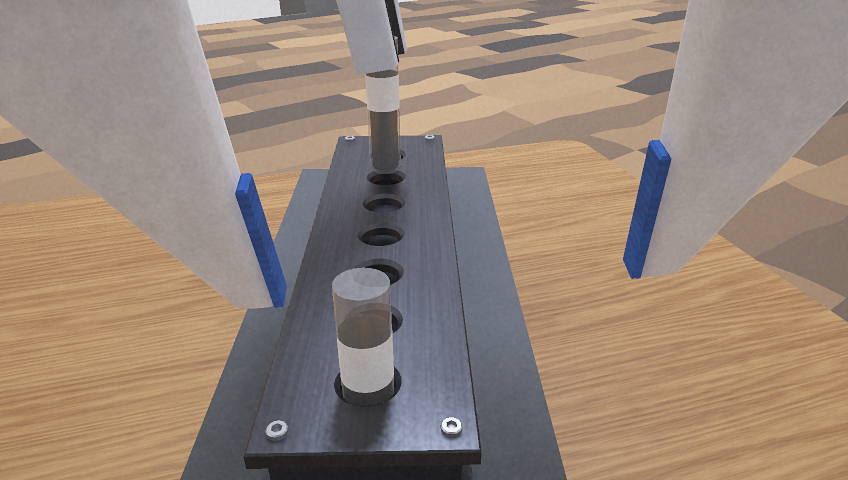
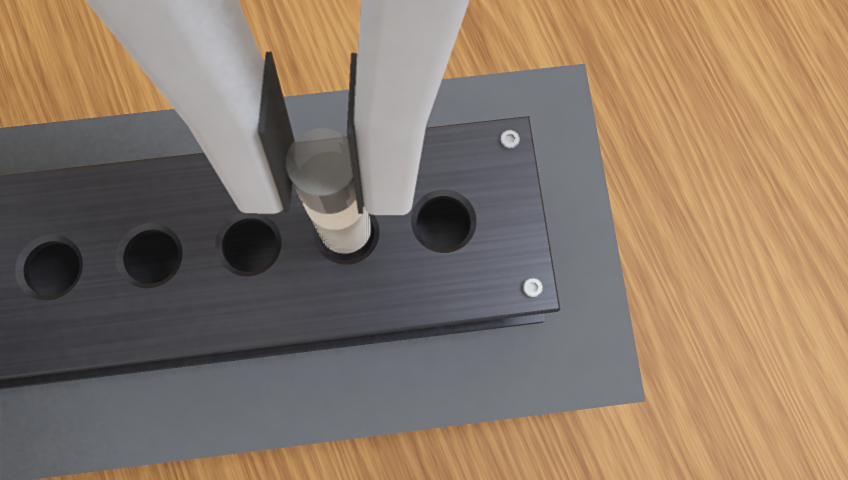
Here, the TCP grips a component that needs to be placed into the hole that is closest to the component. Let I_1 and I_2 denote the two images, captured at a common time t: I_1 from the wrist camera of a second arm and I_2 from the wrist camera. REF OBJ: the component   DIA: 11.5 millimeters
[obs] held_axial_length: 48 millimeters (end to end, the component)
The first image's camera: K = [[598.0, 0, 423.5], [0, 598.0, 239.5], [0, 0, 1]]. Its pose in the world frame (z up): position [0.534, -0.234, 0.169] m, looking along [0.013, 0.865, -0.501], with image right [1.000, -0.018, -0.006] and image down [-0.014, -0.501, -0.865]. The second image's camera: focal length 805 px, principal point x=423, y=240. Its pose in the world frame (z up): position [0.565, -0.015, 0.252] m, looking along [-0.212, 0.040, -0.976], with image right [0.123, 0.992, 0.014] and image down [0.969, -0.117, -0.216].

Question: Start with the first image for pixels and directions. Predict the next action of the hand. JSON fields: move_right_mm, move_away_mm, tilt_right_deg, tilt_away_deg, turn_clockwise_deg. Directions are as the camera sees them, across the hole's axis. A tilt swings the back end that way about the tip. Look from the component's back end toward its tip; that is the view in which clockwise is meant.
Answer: {"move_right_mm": 0.0, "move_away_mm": 0.0, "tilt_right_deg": 0, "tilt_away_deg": 0, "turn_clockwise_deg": 0}
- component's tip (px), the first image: x=385, y=168
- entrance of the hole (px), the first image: x=386, y=176
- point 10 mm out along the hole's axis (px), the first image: x=385, y=152
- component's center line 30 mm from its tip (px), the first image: x=382, y=89
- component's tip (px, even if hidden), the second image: x=345, y=228
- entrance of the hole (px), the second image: x=346, y=232
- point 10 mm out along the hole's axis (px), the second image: x=342, y=221
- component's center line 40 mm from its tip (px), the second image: x=326, y=175
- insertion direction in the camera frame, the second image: [-0.01, 0.22, 0.98]
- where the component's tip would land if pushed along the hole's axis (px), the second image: x=346, y=232
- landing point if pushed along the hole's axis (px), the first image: x=386, y=176
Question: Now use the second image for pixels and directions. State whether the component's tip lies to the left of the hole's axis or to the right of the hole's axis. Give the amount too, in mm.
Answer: 0.0 mm
